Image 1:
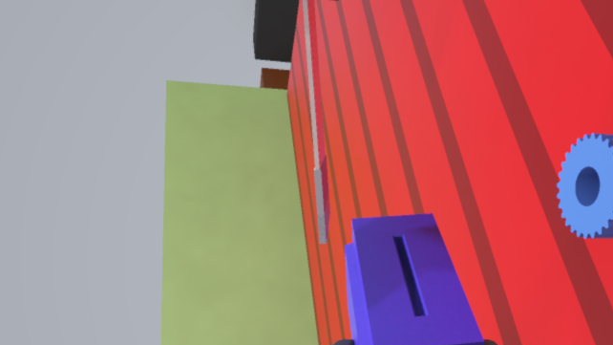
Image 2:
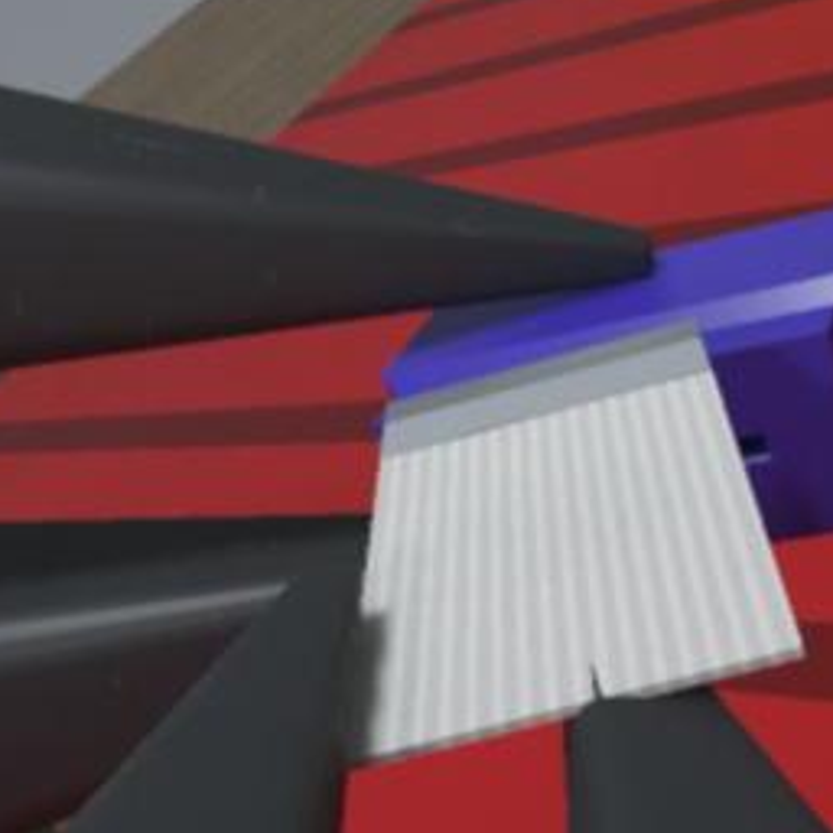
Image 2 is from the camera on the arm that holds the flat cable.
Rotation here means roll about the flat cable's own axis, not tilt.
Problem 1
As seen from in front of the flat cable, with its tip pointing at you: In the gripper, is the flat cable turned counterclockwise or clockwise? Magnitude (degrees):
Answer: clockwise, 17.9°
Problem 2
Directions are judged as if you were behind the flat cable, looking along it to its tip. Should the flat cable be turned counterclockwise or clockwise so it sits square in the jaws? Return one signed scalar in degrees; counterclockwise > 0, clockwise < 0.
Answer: -17.9
